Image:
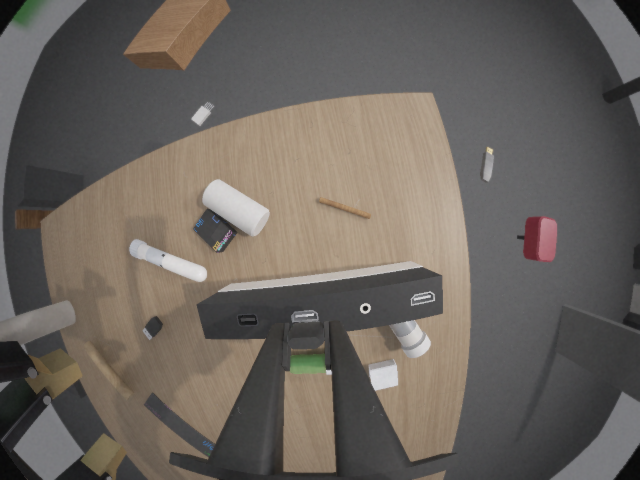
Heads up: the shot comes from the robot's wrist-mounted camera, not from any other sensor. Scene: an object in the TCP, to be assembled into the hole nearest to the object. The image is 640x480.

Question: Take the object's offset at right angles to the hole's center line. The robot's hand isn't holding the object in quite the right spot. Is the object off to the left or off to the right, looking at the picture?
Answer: It's off to the right.

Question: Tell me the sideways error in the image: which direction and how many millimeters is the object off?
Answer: Right, 3.7 mm

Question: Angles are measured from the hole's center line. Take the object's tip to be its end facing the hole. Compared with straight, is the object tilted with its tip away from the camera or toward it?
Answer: It's tilted with its tip away from the camera.

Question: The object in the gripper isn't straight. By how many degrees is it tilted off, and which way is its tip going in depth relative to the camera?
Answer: 9°, tip away from the camera

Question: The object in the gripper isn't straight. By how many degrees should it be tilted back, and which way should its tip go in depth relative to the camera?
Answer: 9°, tip toward the camera
